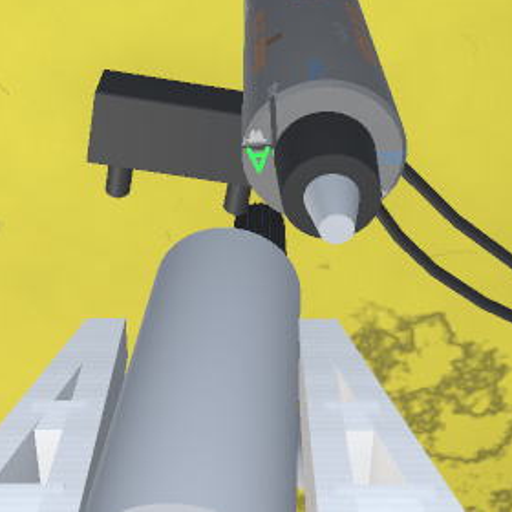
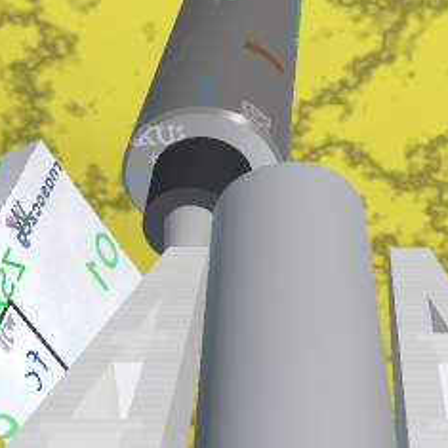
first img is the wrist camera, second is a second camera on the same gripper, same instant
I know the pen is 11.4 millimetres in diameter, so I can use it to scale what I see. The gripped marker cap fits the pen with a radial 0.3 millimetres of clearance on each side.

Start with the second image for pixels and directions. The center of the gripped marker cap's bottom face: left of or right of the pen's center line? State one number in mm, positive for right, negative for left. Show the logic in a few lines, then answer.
Leading end at x=289, y=218, pen at x=183, y=265
Gap along the axis ≈ 0.8 mm
Pushed straight on, it lands at x=289, y=212
Its miss has a component of 96.7 px right
Scale that way ≈ 10.43 px/mm
Offset = 96.7 / 10.43 = 9.3 mm
Final answer: 9.3

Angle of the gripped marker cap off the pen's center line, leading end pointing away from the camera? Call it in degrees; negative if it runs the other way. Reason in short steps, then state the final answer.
If it were straight, the gripped marker cap would be seen about 41° from end-on
It's seen about 45° from end-on
Its rear end leans 45 - 41 = 4° away from the camera, so its leading end points toward the camera
Final answer: -4

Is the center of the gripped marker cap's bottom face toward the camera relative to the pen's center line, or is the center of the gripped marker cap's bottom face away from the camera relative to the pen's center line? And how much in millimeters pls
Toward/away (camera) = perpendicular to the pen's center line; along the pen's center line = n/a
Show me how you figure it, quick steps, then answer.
The second image: leading end at x=289, y=218, pen at x=183, y=265
The first image: leading end at x=227, y=289, pen at x=336, y=229
Let g be the gap along the axis, d the offset away from the second image's camera, and s the offset to the right in the second image
s ≈ 9.3 mm
In the second image it looks -5.7 mm out along the axis: 0.7 g + 0.71 d - 0.05 s = -5.7
In the first image it looks 4.1 mm out along the axis: 0.6 g - 0.75 d - 0.27 s = 4.1
Solving: g = 0.8 mm, d = -8.2 mm
Final answer: Toward, 8.2 mm
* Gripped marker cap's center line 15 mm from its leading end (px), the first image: x=209, y=406
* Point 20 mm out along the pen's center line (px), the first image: x=364, y=398
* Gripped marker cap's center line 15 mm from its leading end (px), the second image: x=293, y=360
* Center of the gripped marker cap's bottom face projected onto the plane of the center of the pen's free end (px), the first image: x=227, y=283
